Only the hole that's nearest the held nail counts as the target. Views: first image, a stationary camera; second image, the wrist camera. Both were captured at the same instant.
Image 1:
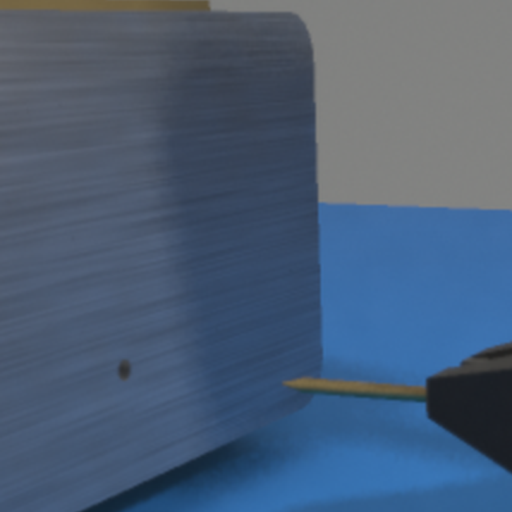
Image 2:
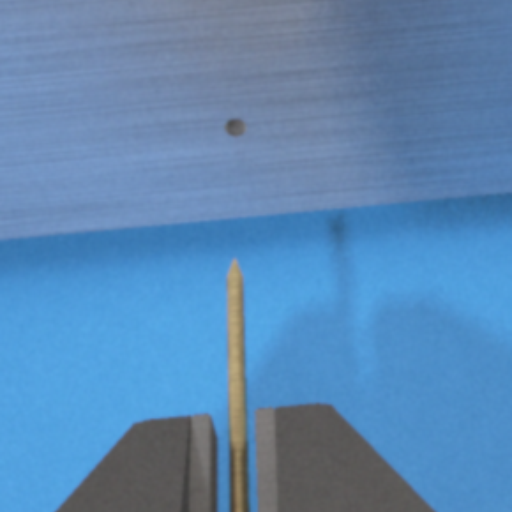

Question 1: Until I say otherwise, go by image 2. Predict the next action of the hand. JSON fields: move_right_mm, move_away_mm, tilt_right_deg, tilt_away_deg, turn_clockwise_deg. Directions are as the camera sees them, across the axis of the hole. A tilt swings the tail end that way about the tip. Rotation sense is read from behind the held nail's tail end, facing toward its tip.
{"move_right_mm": 0.4, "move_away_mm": 0.0, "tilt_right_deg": 0, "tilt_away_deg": 0, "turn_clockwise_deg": 0}
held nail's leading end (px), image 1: [282, 383]
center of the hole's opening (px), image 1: [124, 370]
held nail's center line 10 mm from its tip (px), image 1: [353, 389]
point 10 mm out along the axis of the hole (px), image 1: [189, 375]
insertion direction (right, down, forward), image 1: [-0.93, -0.08, 0.36]
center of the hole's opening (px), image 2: [235, 127]
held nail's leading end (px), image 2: [234, 259]
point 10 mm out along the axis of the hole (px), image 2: [236, 178]
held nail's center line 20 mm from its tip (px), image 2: [237, 401]
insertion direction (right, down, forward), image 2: [-0.08, -0.78, 0.62]
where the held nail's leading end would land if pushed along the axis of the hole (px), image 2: [232, 127]
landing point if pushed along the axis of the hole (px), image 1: [122, 370]
